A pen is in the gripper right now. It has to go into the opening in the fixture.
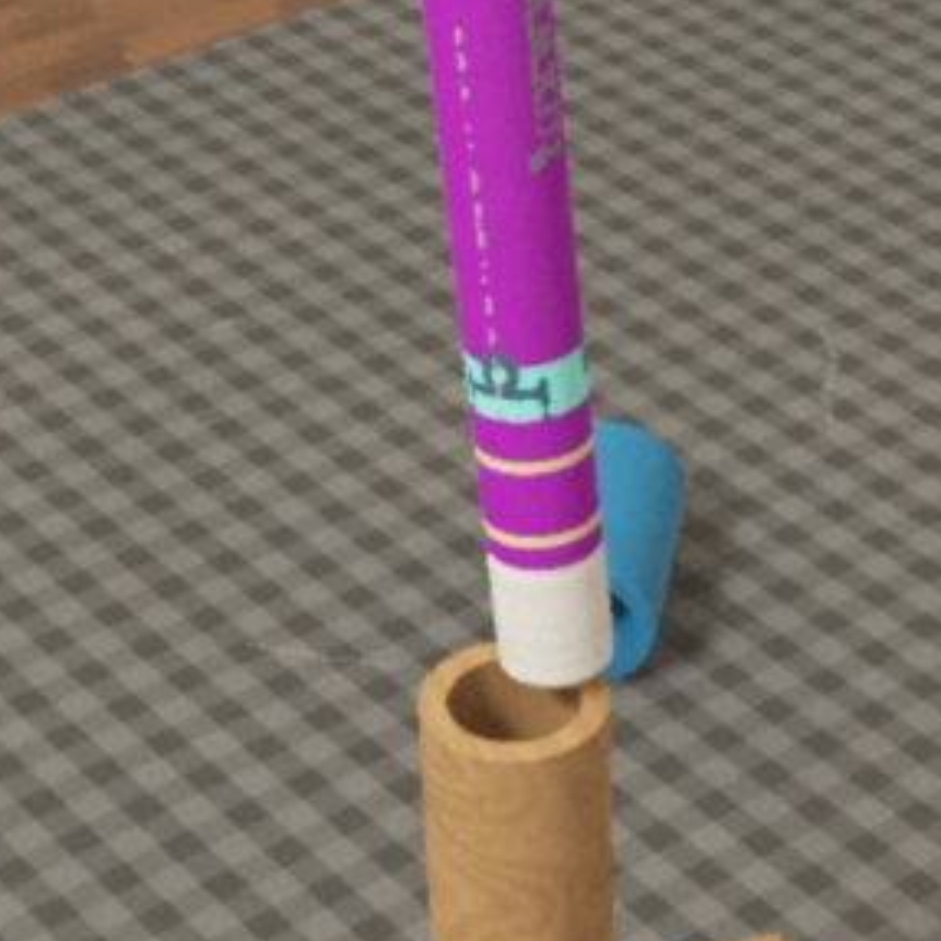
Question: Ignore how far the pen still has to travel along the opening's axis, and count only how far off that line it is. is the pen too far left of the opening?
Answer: no
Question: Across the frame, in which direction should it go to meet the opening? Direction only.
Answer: left
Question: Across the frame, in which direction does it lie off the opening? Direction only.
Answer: right
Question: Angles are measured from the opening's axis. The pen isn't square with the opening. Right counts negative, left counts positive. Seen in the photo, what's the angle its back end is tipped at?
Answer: 4°
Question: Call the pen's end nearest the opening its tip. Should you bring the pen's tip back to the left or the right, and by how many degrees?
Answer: The left, 4°
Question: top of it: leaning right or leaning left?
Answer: left
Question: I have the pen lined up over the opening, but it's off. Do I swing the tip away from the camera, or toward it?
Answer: Away from the camera.
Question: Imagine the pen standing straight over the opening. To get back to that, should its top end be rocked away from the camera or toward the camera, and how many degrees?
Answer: Toward the camera, 5 degrees.
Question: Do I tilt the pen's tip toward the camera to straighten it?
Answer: No.
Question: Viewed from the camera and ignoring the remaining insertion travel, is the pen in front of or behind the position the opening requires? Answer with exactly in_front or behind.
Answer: behind
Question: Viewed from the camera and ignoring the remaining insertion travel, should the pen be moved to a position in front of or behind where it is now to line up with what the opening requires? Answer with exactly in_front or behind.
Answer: in_front
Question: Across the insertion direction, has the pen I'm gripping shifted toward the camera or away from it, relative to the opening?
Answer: It has shifted away from the camera.
